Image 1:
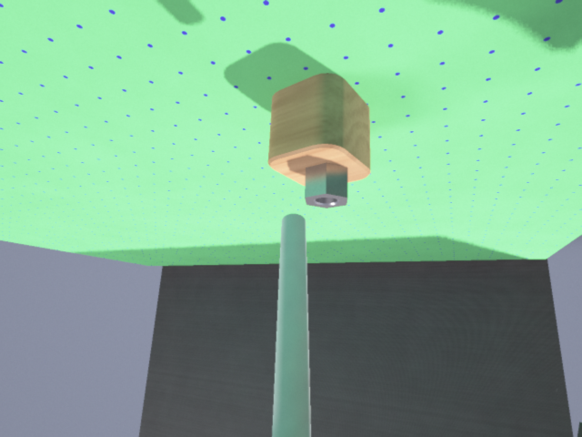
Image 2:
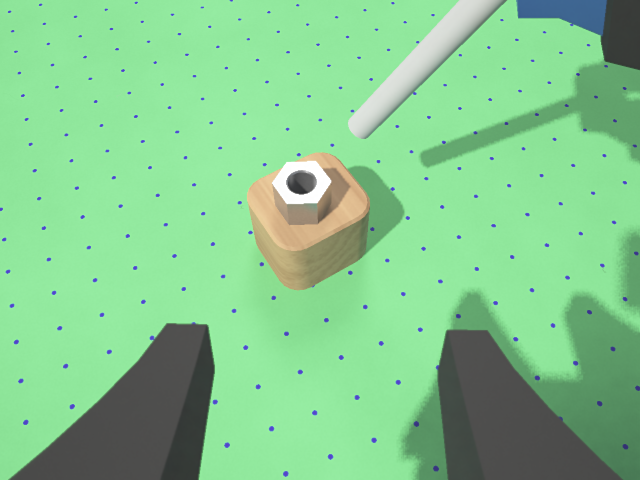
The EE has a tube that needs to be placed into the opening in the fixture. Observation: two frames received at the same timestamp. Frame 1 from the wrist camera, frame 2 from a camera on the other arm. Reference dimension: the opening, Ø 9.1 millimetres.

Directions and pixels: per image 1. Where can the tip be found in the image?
(293, 222)
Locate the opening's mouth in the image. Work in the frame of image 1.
(326, 201)
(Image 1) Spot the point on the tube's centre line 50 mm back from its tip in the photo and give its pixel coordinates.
(292, 368)
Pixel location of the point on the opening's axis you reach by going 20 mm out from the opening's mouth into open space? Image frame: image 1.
(325, 250)
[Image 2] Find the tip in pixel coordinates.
(359, 127)
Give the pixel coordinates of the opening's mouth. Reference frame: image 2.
(301, 182)
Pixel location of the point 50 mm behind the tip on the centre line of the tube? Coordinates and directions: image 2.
(460, 23)
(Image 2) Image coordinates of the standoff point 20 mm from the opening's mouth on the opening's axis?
(298, 142)
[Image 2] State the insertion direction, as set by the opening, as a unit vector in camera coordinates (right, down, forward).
[0.00, 0.51, 0.86]
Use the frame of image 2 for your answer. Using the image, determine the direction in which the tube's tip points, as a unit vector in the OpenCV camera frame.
[-0.49, 0.39, 0.78]
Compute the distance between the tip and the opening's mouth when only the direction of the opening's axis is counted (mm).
13.8 mm
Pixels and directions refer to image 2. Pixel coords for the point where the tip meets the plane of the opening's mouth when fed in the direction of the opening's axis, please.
(358, 155)
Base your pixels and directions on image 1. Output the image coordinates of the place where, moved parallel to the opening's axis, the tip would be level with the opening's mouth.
(295, 184)
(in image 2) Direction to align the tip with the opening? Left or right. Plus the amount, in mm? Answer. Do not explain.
Left, 19.0 mm
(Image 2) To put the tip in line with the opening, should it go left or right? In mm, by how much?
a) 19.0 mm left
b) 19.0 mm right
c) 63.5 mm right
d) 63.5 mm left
a
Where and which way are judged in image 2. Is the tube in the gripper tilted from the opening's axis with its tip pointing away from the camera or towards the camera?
Away
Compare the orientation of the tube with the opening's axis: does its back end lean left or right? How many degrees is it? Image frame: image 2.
Right, 29°
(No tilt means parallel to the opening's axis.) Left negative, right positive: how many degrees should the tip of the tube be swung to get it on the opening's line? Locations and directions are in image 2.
29°
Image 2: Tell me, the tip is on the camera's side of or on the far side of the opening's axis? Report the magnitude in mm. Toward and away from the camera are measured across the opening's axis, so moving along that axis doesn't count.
Far side, 11.3 mm
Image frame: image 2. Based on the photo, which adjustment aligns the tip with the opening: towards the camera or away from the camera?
Towards
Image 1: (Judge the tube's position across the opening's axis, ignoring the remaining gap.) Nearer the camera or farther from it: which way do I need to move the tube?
Farther from it.
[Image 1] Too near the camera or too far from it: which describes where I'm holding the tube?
Too near the camera.
